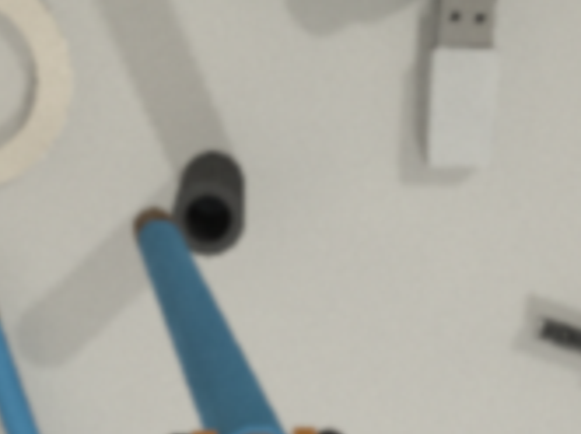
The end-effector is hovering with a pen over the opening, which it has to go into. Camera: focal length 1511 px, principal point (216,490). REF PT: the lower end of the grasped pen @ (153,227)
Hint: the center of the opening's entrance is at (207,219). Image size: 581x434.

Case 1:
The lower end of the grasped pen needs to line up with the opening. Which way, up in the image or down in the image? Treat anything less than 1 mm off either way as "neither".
Down
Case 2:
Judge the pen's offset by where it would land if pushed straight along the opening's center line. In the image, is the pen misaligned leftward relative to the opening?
Yes
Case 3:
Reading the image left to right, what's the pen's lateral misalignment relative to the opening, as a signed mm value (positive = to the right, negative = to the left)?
-9 mm
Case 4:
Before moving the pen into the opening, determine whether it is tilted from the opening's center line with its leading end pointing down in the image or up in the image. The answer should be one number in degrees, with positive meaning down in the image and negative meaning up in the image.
0
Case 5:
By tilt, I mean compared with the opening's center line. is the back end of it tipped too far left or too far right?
right
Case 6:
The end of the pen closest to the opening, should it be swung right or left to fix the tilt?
It should be swung right.
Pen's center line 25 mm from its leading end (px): (164,252)
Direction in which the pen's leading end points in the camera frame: [-0.11, -0.33, 0.94]
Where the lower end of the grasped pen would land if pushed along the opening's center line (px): (159,210)
